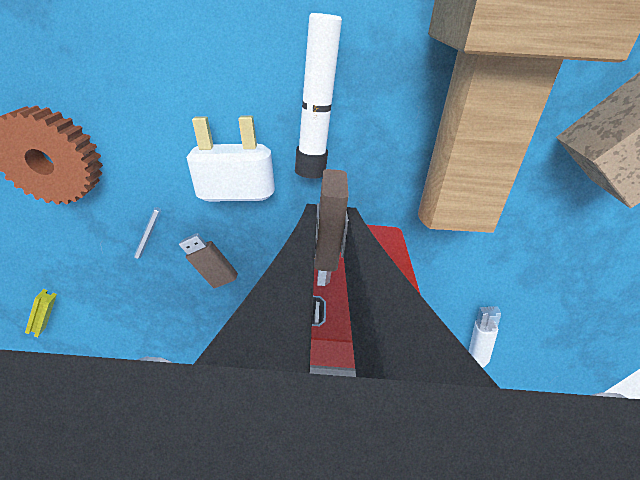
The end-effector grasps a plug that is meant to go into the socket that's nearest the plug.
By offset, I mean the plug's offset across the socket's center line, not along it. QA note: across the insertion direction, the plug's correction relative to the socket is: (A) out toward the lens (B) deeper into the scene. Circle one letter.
A
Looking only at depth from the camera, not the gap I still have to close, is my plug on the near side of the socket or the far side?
It's on the far side.
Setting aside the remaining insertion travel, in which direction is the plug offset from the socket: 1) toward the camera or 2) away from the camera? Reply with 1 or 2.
2
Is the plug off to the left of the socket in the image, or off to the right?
It's off to the right.
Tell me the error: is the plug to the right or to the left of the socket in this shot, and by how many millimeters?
To the right, 0.8 millimeters
